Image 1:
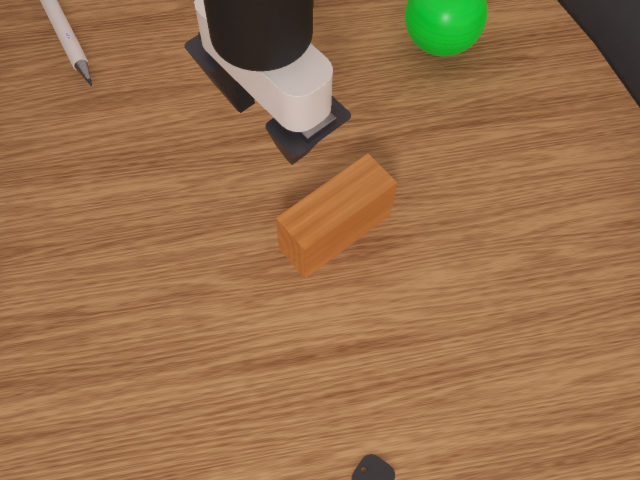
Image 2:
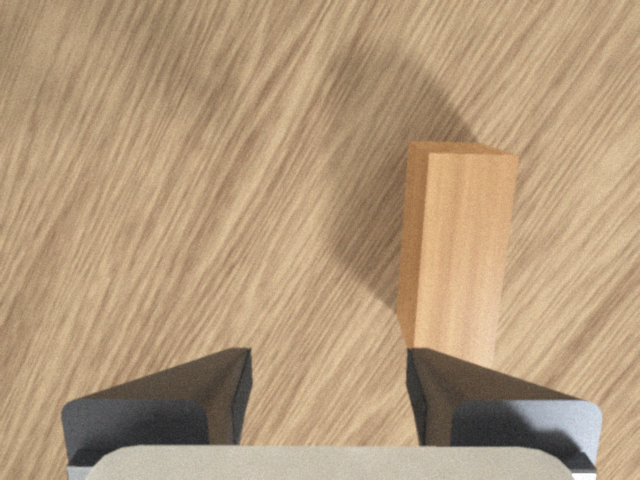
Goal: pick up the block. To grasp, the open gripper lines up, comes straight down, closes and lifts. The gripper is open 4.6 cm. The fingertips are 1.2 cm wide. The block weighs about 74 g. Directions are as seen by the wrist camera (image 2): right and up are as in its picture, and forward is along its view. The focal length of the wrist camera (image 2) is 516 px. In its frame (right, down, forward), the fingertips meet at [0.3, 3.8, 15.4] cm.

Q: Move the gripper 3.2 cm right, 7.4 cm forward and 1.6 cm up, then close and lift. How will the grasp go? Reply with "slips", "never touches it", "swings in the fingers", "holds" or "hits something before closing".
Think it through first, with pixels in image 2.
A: Open fingertips: [346, 288] and [450, 288]
Their height above the table: 1.6 cm
Way in: a finger hits the block at [469, 332].
Answer: hits something before closing
